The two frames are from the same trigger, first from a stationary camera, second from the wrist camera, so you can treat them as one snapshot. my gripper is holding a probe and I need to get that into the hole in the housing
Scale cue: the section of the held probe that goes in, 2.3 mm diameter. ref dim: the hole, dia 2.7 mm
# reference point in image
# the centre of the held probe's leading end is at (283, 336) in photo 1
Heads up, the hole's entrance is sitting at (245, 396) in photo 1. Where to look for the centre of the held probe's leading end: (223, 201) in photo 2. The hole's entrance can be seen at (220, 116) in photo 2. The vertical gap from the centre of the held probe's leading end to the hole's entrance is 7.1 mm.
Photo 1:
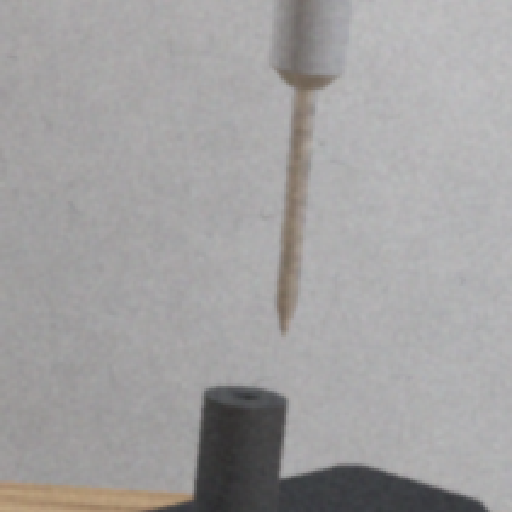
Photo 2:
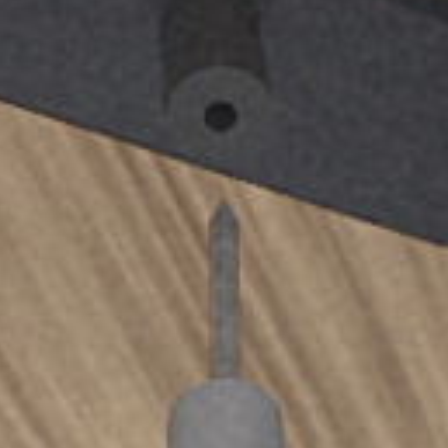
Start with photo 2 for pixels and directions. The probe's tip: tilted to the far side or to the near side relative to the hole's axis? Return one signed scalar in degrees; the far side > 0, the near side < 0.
0
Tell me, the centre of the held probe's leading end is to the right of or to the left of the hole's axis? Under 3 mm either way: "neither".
neither
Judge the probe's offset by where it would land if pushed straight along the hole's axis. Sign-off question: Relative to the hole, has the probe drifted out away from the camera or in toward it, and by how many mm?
Out away from the camera, 3 mm
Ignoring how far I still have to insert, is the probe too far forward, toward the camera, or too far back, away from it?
It's too far back.
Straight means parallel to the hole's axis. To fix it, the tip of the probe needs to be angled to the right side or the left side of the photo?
It needs to be angled to the left side.
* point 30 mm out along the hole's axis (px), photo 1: (275, 112)
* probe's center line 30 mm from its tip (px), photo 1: (308, 51)
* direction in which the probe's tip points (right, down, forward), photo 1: [-0.15, 0.94, 0.30]
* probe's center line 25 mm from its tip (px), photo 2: (225, 394)
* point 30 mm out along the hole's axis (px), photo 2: (249, 335)
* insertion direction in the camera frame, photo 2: [-0.08, -0.66, 0.74]
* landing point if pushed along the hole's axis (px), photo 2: (217, 154)
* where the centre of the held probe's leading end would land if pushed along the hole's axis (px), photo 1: (276, 402)
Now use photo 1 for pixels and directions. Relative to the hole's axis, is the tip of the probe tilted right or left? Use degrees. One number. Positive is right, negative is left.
1
